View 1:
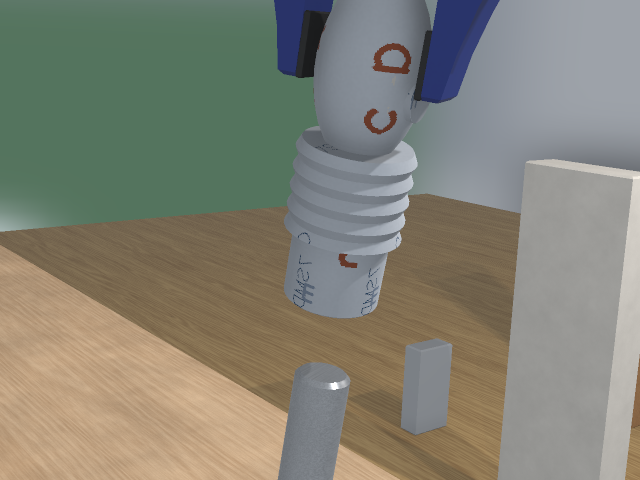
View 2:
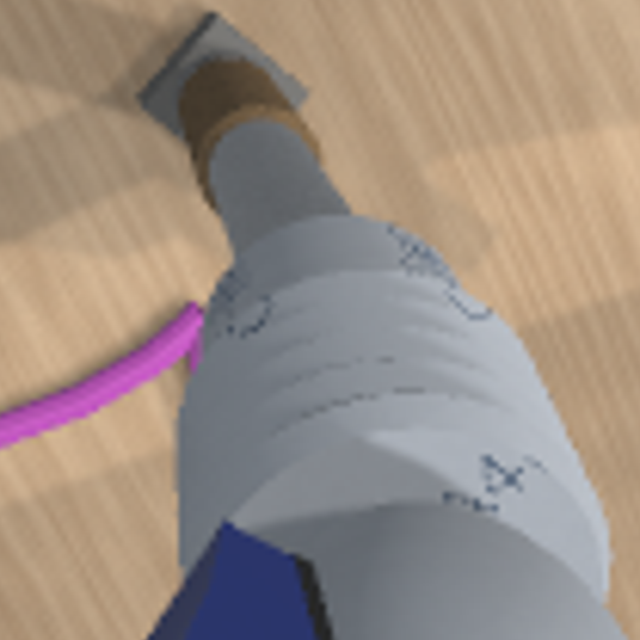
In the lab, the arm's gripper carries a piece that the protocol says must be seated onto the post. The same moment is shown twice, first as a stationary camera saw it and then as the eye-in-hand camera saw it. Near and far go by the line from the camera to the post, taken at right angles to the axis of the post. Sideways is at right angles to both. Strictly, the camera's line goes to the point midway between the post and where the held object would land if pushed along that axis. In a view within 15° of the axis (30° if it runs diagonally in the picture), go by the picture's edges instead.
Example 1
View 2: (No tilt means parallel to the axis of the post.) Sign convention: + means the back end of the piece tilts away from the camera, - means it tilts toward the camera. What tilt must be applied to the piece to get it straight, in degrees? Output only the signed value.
-7

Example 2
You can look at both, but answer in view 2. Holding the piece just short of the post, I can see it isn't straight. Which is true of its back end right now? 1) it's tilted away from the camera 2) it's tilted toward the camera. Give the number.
1

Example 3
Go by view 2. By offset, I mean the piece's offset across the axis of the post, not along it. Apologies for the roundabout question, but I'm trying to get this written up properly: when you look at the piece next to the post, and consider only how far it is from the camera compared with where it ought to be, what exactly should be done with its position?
Move it farther from the camera

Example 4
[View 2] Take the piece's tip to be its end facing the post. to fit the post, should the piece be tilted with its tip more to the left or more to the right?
left

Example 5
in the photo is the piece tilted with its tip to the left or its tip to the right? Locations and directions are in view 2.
right
